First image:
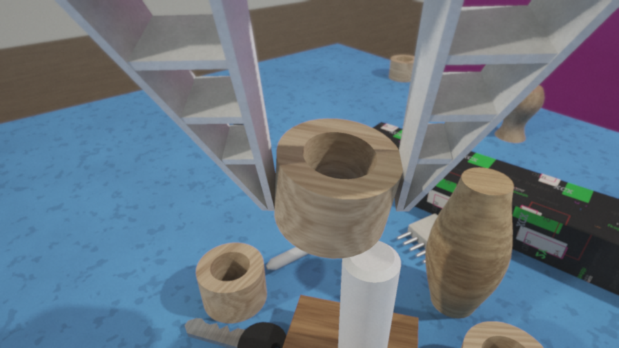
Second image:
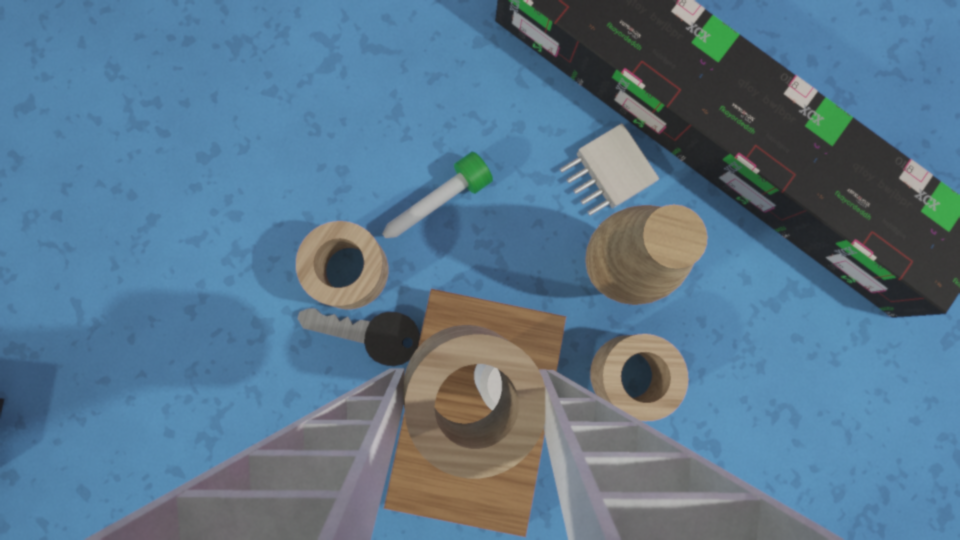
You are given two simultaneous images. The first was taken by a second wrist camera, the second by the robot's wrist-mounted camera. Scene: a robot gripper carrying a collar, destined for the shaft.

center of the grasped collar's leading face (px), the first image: x=329, y=213
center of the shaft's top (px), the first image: x=371, y=254
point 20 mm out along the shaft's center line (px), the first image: x=377, y=200
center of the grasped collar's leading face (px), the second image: x=465, y=386
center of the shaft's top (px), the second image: x=511, y=385
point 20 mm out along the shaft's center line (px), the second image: x=519, y=390
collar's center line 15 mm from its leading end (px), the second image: x=473, y=400
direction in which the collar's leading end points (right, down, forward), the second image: [-0.14, -0.01, 0.99]
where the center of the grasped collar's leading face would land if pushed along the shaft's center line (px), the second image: x=464, y=383
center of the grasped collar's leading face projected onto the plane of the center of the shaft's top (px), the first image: x=328, y=252
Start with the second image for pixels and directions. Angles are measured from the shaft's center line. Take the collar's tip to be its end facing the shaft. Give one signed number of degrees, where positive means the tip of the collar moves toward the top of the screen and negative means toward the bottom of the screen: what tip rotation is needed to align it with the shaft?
-8
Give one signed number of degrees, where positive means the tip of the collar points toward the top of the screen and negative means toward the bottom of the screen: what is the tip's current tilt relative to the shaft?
8
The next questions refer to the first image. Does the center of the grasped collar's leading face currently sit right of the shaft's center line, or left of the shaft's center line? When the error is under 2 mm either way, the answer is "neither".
left
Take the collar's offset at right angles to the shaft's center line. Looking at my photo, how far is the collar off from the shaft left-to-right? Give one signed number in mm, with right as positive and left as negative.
-13 mm
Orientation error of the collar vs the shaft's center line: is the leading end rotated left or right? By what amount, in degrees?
7° left
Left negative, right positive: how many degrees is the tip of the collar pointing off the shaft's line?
-7°
